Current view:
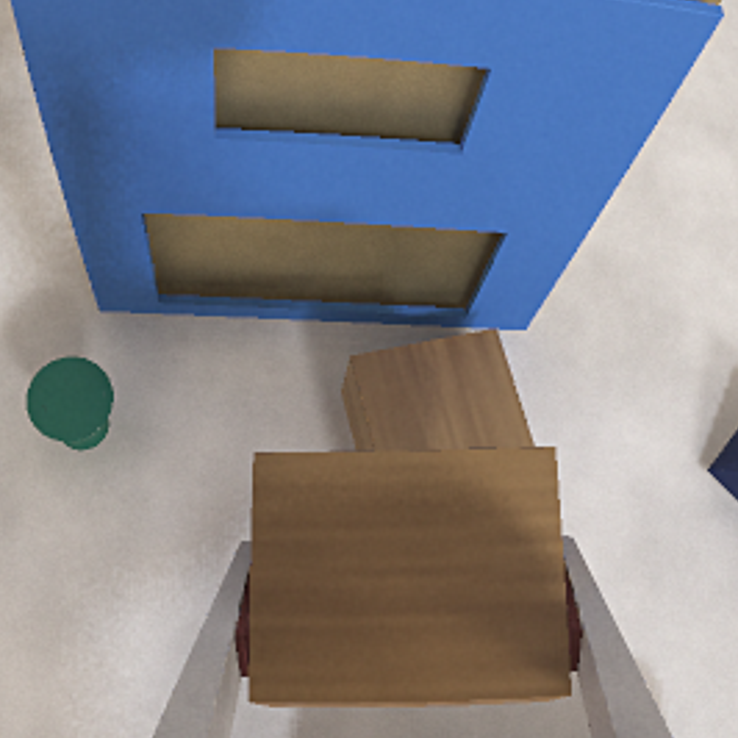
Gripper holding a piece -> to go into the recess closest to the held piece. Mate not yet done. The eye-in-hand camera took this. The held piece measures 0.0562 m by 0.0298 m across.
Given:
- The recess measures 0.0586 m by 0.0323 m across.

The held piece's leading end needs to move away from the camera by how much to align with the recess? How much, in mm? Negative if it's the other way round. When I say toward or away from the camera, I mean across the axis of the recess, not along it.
-15.5
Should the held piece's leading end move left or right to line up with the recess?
Left
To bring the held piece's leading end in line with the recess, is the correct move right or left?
Left
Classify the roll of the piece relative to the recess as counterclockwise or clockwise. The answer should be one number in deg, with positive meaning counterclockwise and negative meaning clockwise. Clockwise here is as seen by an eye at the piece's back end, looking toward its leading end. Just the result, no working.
9
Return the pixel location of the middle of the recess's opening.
(345, 103)
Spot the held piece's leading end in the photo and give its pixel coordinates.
(405, 471)
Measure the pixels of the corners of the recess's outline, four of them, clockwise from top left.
(212, 48), (491, 68), (460, 154), (214, 138)
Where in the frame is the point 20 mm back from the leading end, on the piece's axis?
(407, 570)
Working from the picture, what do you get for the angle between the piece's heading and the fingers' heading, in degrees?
45
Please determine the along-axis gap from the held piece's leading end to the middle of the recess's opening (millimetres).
79.0
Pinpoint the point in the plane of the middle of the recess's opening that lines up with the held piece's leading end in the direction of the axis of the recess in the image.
(398, 143)
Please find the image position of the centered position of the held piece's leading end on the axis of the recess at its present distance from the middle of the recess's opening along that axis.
(341, 449)
